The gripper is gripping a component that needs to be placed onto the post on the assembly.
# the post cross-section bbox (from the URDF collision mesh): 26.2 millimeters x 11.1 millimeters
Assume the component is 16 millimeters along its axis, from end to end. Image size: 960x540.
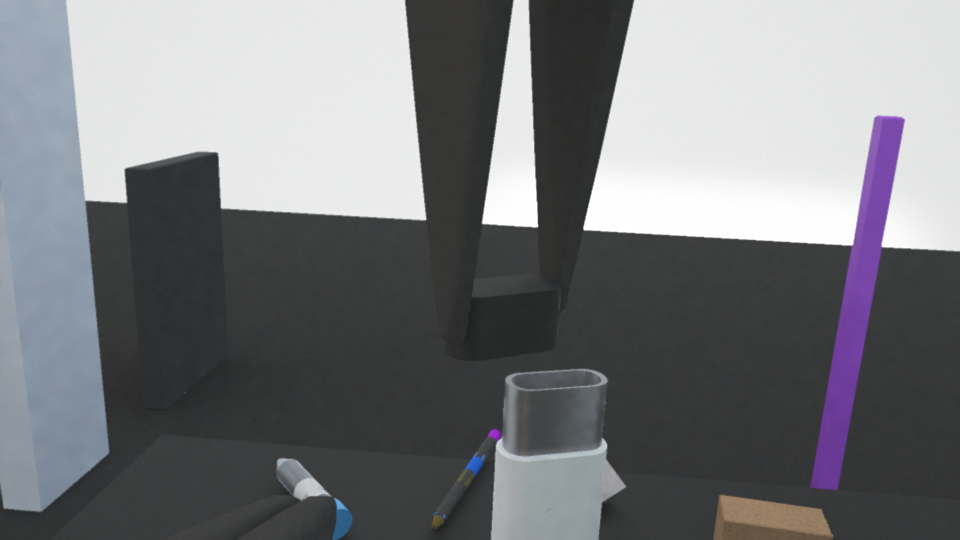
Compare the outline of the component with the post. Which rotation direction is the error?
Counterclockwise
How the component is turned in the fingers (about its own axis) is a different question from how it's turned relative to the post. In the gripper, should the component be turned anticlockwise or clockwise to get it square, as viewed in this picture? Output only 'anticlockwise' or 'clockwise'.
anticlockwise
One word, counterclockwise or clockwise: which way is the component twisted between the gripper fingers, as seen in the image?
clockwise
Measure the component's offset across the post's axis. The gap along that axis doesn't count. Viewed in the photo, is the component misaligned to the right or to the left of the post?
Left
